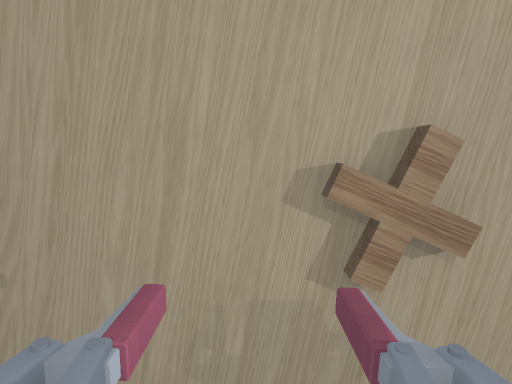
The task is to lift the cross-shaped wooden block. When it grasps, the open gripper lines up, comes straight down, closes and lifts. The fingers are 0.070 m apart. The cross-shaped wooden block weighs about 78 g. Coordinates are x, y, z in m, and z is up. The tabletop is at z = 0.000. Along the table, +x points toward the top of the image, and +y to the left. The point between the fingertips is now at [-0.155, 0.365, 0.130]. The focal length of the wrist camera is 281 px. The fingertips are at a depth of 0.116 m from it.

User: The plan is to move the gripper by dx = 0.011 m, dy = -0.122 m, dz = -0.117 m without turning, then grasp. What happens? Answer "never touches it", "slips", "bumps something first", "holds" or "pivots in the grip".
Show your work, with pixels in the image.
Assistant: Open fingertips: [359, 210] and [443, 212]
Their height above the table: 0.013 m
Way in: a finger hits the cross-shaped wooden block at [449, 212].
Answer: bumps something first
